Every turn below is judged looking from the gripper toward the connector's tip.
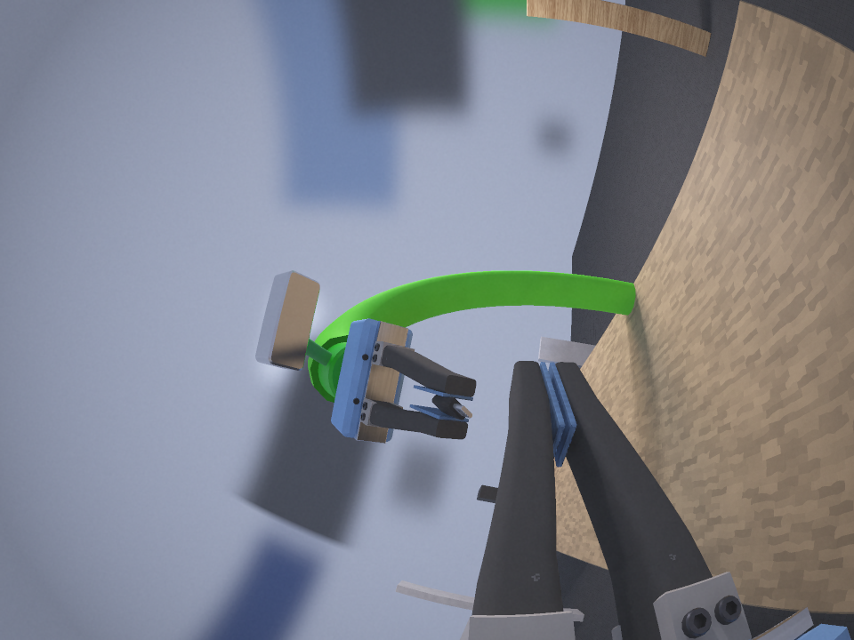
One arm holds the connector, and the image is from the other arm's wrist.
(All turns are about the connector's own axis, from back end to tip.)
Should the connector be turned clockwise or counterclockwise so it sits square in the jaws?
Clockwise

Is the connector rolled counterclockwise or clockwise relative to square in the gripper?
Counterclockwise
